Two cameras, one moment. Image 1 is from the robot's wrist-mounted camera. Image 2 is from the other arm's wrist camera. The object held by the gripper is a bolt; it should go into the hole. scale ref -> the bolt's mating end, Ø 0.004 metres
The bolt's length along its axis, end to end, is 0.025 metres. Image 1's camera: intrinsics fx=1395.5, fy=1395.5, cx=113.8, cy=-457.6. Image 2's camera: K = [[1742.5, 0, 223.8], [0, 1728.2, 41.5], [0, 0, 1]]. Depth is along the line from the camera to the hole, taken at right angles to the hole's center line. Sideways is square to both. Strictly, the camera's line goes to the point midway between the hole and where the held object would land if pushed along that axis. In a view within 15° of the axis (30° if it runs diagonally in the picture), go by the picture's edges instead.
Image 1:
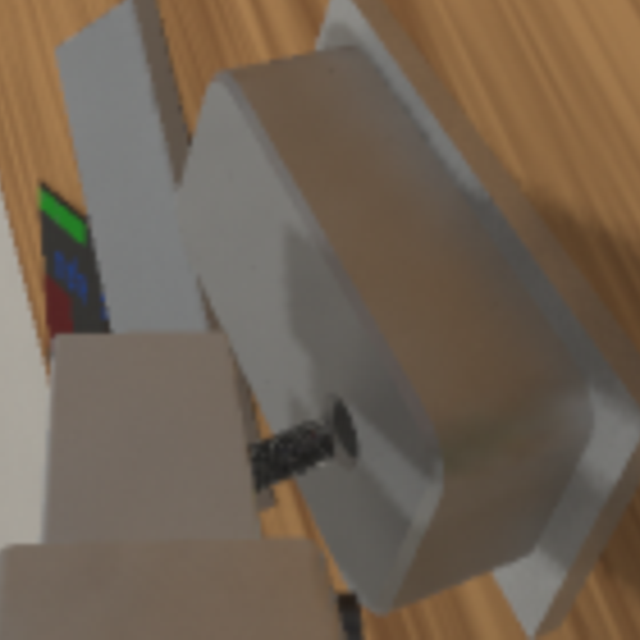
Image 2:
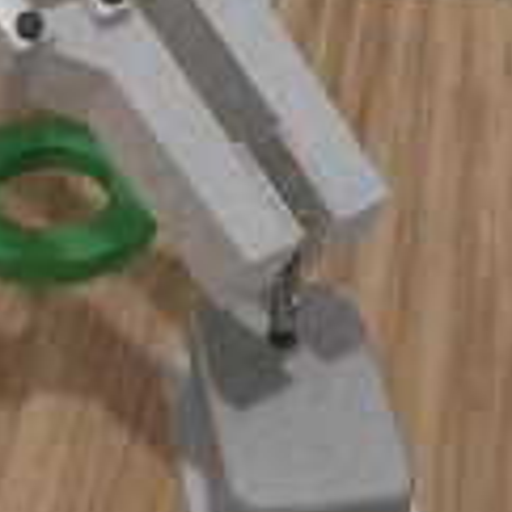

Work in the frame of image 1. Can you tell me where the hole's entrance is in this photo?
[339, 431]

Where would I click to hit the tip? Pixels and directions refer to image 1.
[325, 439]

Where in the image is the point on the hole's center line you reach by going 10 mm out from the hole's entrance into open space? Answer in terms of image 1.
[252, 460]

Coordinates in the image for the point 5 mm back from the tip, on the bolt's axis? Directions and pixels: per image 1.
[282, 456]

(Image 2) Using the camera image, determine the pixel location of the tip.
[281, 323]

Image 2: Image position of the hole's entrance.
[282, 333]

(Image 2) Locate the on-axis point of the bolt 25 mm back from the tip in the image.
[291, 205]

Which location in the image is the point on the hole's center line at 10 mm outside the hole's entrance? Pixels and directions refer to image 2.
[285, 289]

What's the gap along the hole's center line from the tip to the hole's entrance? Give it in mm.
2 mm

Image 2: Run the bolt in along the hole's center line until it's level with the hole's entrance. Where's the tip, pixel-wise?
[281, 331]

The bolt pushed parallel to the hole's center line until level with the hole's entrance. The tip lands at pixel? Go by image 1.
[341, 433]

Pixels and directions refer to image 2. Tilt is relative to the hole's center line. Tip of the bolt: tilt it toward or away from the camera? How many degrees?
Away, 2°

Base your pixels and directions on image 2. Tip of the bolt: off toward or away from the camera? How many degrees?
Toward, 2°
